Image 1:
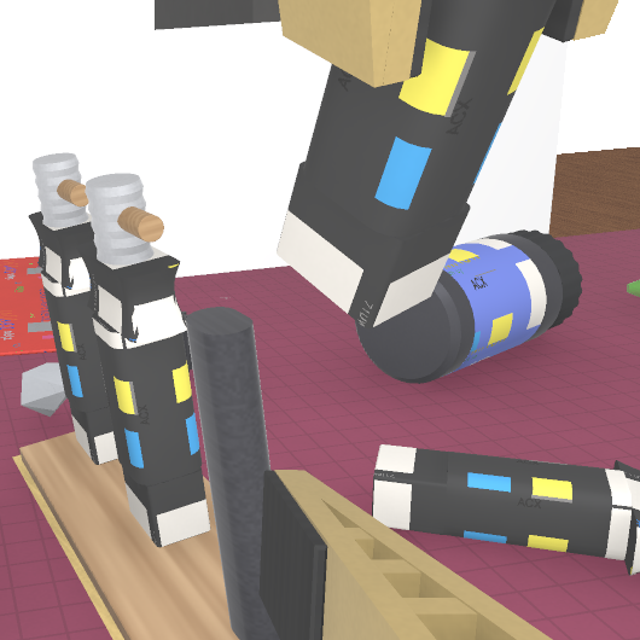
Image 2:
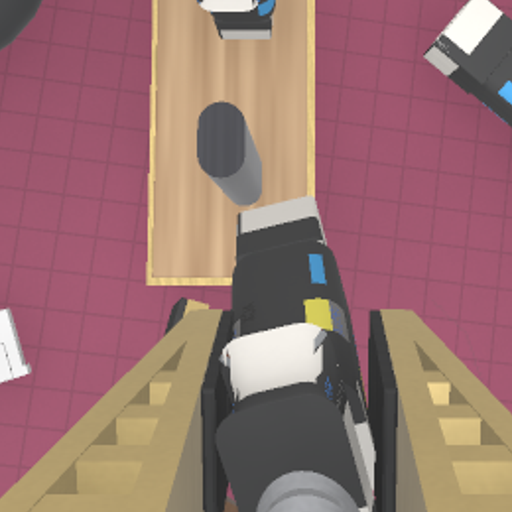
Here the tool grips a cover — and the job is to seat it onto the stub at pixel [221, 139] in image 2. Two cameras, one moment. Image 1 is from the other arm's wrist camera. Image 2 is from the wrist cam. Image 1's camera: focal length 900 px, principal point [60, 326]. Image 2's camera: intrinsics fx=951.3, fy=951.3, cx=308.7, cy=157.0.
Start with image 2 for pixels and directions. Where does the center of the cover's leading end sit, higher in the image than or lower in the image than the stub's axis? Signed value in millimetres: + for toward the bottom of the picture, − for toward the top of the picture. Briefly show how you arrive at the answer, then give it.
Leading end at [288, 251], stub at [221, 139]
Gap along the axis ≈ 9.0 mm
Pushed straight on, it lands at [289, 253]
Its miss has a component of 114.0 px toward the bottom of the picture
Scale that way ≈ 5.92 px/mm
Offset = 114.0 / 5.92 = 19.3 mm
Final answer: +19.3
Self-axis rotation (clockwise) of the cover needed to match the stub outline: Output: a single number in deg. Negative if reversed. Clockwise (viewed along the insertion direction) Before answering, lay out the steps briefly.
Across its leading end, its midline runs from [250, 261] to [326, 242]
Matched to the stub, that would run from [248, 252] to [327, 251]
So it's rolled about 14° anticlockwise
Final answer: +14
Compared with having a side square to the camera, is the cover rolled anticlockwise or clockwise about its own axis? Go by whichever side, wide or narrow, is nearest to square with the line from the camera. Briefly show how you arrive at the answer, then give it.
Across its leading end, its midline runs from [250, 261] to [326, 242]
Square to the camera, that would run from [248, 255] to [327, 248]
So it's rolled about 10° anticlockwise
Final answer: Anticlockwise
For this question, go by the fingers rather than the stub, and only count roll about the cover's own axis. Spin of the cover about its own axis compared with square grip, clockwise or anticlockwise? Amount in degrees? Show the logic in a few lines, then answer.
Across its leading end, its midline runs from [250, 261] to [326, 242]
Square in the fingers, that would run from [248, 252] to [327, 250]
So it's rolled about 14° anticlockwise
Final answer: 14° anticlockwise
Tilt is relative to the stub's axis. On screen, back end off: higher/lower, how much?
Lower, 29°
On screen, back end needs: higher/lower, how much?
Higher, 29°
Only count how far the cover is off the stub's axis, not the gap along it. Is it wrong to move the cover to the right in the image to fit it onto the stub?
Yes
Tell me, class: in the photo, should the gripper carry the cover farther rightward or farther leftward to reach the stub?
It should carry it farther leftward.
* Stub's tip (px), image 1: [218, 320]
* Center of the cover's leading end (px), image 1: [351, 274]
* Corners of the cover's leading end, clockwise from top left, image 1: [273, 253], [338, 223], [433, 296], [366, 332]
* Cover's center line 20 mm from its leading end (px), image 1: [395, 149]
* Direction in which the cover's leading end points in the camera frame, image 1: [-0.03, 0.69, 0.72]
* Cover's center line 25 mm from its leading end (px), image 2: [295, 337]
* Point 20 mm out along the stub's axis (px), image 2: [208, 119]
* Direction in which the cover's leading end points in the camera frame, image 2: [-0.06, -0.36, 0.93]
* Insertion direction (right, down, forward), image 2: [0.00, 0.13, 0.99]
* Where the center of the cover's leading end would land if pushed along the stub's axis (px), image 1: [356, 336]
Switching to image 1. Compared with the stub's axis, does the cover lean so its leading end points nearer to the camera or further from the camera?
Further
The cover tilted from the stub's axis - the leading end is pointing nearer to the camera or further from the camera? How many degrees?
25° further
